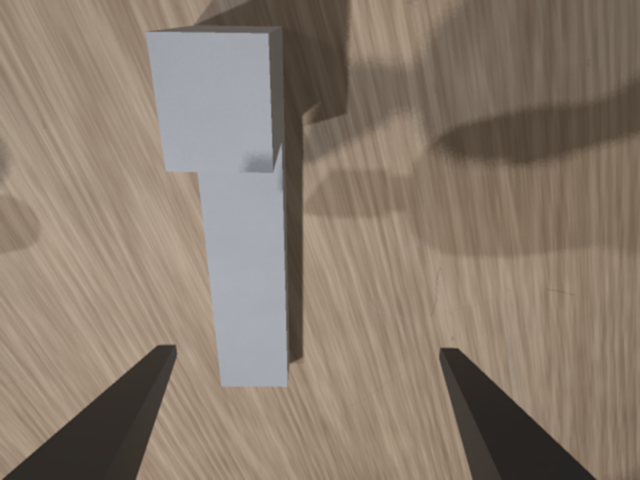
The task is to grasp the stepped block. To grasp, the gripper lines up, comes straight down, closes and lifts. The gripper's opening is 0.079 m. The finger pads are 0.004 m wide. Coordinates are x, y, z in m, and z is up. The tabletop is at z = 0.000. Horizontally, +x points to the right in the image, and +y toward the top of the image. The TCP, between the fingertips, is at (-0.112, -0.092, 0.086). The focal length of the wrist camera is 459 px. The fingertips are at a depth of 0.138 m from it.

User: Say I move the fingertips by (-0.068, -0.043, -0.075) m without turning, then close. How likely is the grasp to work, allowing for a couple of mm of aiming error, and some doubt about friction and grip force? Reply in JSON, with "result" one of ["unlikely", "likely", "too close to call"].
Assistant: {"result": "unlikely"}

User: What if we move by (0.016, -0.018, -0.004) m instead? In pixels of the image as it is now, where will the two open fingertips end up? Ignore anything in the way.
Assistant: (237, 384) and (478, 386)

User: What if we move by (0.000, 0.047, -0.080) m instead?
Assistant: (214, 130) and (407, 133)

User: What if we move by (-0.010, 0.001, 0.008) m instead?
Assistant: (131, 365) and (410, 368)

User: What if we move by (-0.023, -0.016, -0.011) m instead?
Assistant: (125, 366) and (359, 368)
